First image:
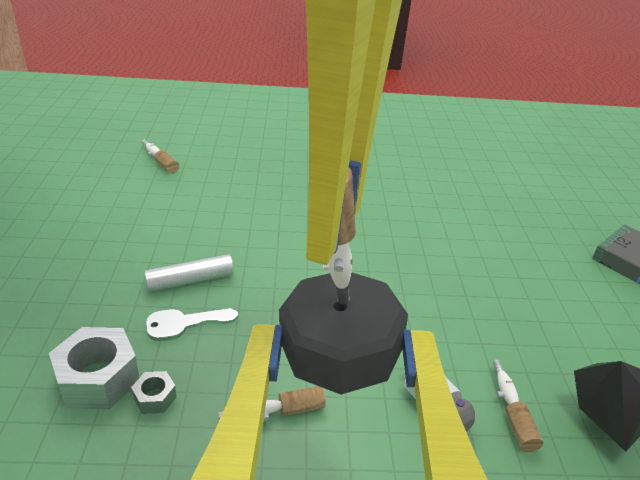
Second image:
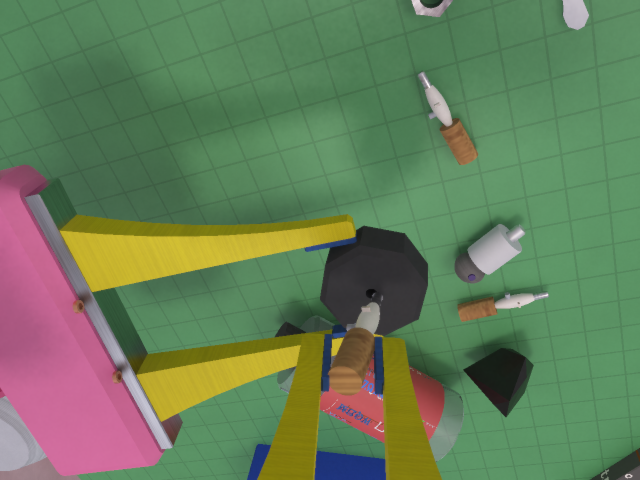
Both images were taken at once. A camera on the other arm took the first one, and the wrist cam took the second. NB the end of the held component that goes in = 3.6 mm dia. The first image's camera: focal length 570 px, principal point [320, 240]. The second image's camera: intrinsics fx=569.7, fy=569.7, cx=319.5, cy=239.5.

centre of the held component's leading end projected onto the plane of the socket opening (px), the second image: [378, 295]
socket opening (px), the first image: [340, 306]
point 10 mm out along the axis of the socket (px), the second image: [369, 311]
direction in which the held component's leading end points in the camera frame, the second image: [0.29, -0.42, 0.86]
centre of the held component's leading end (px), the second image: [378, 295]
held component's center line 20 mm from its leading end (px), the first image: [339, 252]
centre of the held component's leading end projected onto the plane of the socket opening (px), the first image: [343, 301]
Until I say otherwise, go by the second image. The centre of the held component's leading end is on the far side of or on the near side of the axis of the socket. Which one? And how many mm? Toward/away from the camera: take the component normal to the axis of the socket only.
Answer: 0 mm
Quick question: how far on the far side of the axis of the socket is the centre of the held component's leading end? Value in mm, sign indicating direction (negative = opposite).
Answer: 0
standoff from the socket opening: 0 mm
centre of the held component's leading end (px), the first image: [343, 300]
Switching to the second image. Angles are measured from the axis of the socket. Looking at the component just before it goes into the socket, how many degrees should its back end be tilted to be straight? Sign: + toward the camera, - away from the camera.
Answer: -3°
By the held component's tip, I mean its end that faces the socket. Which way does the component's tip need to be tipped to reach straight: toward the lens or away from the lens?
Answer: Toward the lens, by 3°.
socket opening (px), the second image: [371, 293]
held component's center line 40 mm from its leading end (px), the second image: [349, 367]
